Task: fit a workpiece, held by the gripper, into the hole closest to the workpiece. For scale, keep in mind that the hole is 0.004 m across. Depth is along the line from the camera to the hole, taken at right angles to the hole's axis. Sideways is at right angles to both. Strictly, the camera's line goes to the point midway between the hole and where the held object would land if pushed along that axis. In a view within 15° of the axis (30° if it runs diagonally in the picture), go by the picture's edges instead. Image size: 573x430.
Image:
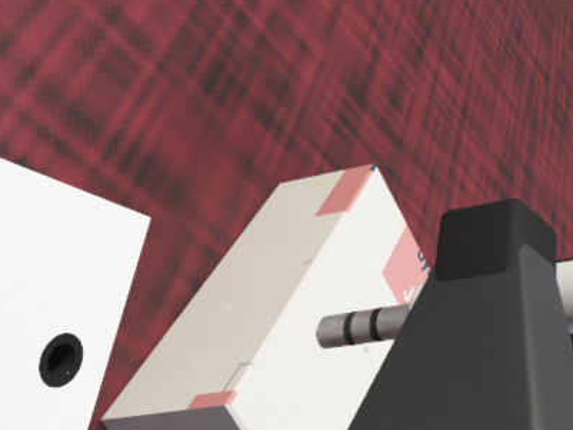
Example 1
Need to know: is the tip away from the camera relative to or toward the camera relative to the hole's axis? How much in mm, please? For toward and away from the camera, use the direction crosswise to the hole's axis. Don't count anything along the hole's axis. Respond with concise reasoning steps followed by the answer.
Tip at (322, 332), hole at (61, 360)
Gap along the axis ≈ 39.7 mm
Pushed straight in, it lands at (72, 369)
Its miss has a component of 11.9 px away from the camera
Scale that way ≈ 6.98 px/mm
Offset = 11.9 / 6.98 = 1.7 mm
=> away, 1.7 mm
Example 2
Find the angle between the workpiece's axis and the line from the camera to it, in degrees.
53°
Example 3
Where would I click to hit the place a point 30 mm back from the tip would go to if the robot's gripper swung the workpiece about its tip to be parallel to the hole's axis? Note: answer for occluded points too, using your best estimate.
(554, 299)
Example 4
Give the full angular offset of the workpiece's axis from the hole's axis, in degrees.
0°
